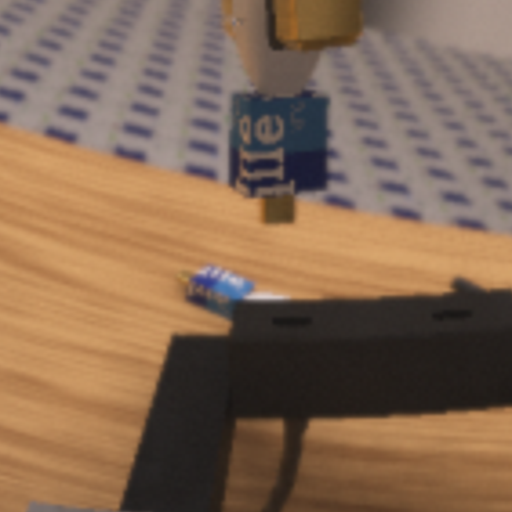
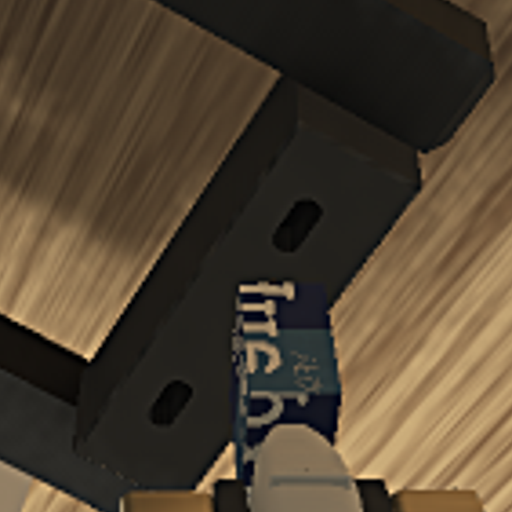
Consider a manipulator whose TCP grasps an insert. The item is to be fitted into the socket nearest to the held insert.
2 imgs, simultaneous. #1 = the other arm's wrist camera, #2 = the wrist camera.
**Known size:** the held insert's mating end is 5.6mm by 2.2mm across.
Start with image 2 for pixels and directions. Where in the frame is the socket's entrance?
(296, 226)

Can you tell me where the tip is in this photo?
(271, 304)

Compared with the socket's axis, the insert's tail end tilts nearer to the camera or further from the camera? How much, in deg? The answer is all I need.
5.2° further

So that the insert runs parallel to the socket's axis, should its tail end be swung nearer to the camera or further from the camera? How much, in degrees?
5.2° nearer

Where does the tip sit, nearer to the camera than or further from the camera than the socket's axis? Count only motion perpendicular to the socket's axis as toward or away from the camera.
Nearer

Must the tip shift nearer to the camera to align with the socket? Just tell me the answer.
No

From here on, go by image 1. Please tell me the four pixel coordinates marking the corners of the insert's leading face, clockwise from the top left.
(257, 222), (291, 218), (298, 222), (263, 226)

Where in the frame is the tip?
(277, 222)

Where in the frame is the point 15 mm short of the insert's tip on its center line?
(279, 125)

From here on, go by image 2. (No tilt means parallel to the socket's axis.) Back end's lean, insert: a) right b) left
a

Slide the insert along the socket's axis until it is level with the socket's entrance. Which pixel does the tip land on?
(269, 198)

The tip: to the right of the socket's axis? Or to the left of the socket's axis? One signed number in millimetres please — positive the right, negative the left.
-2.6

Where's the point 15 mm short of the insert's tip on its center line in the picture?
(284, 414)

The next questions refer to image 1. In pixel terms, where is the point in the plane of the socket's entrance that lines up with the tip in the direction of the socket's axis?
(282, 333)

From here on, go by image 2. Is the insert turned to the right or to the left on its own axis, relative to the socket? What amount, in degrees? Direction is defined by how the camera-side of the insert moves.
27.3° left

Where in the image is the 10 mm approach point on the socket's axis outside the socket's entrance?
(299, 278)

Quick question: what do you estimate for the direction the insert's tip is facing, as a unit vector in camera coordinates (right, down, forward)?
[0.03, -0.65, 0.76]

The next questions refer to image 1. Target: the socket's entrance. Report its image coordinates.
(291, 321)

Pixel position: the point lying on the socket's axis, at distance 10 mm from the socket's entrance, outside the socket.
(289, 267)

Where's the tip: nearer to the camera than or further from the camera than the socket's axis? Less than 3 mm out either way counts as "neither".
Nearer

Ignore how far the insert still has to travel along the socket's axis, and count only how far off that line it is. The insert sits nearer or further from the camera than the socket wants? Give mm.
Nearer, 3.9 mm.
